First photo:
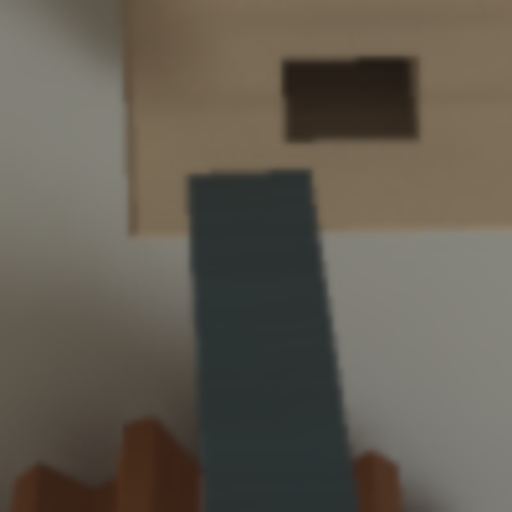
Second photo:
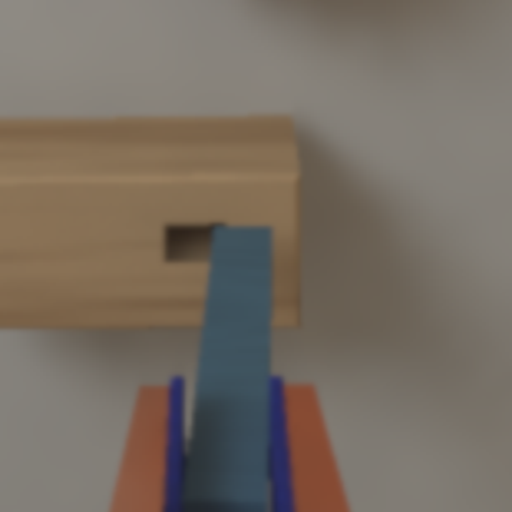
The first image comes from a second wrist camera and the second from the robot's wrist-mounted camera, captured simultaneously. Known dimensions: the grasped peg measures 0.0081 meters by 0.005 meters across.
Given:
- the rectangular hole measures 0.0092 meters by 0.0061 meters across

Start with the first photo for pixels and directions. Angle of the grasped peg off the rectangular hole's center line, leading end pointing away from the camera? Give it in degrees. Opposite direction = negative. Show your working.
If it were straight, the grasped peg would be seen about 28° from end-on
It's seen about 30° from end-on
Its rear end leans 30 - 28 = 2° farther from the camera, so its leading end points closer to the camera
Answer: -2

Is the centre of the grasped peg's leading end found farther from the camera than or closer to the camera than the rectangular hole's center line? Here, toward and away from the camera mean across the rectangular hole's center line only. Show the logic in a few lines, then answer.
The first photo: leading end at (249, 205), rectangular hole at (351, 99)
The second photo: leading end at (243, 243), rectangular hole at (195, 243)
Let g be the gap along the axis, d the offset away from the first photo's camera, and s the offset to the right in the first photo
s ≈ -7.1 mm
In the first photo it looks 6.1 mm out along the axis: 0.44 g + 0.9 d + 0.04 s = 6.1
In the second photo it looks -0.3 mm out along the axis: 0.46 g - 0.88 d + 0.09 s = -0.3
Solving: g = 7.4 mm, d = 3.5 mm
Answer: Farther

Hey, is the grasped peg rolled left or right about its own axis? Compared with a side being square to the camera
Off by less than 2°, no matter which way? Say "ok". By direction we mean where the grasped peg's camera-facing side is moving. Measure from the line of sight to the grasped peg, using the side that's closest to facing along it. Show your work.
Across its leading end, its midline runs from (187, 208) to (311, 202)
Square to the camera, that would run from (188, 211) to (311, 199)
So it's rolled about 4° right
Answer: Right

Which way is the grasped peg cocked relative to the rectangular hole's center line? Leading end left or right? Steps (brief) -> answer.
Leading end at (249, 205)
20 mm back along its center line: (266, 384)
If it were straight, that would be at (252, 372)
The difference has a component of 13.9 px right
At about 17.11 px/mm, that's 13.9 / 17.11 = 0.8 mm
Its rear end leans asin(0.8 / 20) = 2° that way, so its leading end points left
Answer: Left

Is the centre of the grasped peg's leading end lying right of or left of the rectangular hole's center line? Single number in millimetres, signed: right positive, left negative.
-7.1

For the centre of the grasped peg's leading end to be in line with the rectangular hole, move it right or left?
Right
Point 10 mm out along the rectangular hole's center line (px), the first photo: (357, 169)
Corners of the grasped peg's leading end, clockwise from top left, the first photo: (186, 173), (310, 168), (312, 236), (188, 242)
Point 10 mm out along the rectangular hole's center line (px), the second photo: (193, 278)
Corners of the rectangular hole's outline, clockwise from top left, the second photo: (163, 224), (226, 223), (227, 262), (164, 262)
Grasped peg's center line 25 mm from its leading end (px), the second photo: (237, 336)
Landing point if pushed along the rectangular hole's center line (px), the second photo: (242, 218)
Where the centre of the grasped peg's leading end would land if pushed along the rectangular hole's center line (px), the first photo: (249, 152)
